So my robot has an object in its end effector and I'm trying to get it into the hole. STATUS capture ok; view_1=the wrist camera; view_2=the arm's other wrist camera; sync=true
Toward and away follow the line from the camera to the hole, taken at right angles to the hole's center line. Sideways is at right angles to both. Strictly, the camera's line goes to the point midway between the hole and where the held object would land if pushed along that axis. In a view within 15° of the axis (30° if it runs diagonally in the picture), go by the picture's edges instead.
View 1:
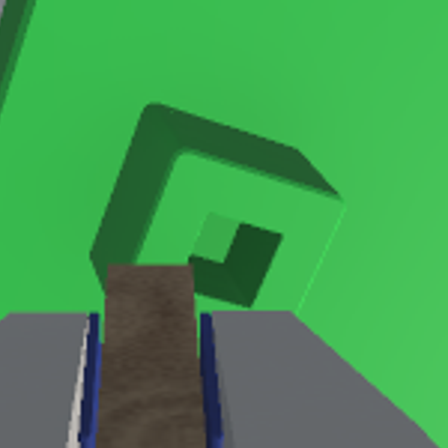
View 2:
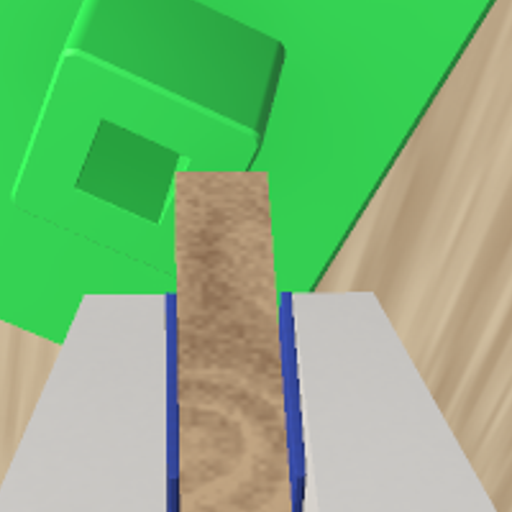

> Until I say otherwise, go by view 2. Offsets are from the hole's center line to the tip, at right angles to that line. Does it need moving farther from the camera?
Yes.

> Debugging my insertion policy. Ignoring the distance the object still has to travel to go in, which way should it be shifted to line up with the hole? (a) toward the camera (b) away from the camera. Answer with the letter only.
b

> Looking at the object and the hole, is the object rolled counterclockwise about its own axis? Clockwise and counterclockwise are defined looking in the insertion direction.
Yes

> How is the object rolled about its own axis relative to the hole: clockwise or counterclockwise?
Counterclockwise

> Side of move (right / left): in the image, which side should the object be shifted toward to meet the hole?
Left

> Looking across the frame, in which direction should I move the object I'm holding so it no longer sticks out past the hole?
To the left.

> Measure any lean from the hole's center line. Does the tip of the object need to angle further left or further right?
Further right

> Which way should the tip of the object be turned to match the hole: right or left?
Right
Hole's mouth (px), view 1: [229, 261]
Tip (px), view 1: [150, 301]
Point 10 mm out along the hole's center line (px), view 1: [256, 303]
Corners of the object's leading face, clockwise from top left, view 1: [107, 262], [192, 262], [191, 338], [109, 338]
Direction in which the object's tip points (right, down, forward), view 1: [-0.01, -0.52, 0.85]
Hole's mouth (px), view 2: [131, 174]
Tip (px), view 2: [220, 206]
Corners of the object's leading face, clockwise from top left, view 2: [174, 169], [267, 168], [263, 241], [175, 242]
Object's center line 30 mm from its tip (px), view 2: [230, 451]
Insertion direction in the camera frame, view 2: [0.18, -0.79, 0.59]
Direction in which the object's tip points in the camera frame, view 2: [-0.02, -0.81, 0.58]
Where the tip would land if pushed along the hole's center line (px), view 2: [229, 174]
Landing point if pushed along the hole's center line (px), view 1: [140, 281]
